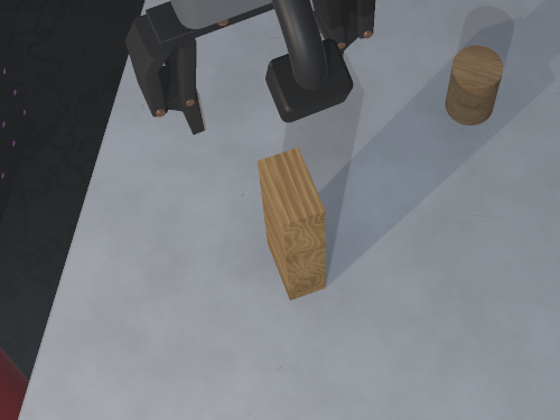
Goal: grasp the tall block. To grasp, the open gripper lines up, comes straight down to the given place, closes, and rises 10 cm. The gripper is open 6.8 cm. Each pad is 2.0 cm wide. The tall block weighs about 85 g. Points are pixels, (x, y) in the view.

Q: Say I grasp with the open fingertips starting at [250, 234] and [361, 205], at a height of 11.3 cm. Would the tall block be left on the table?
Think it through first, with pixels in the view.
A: Way in: clear.
The fingers overlap it by 0.6 cm from their tips.
Width at the pads: 2.6 cm
Once gripped, the pads press on it head-on.
Weight: about 85 g
Center of mass: [293, 228], 1.9 cm horizontally from the middle of where it's gripped
The pads can hold that.
Answer: No
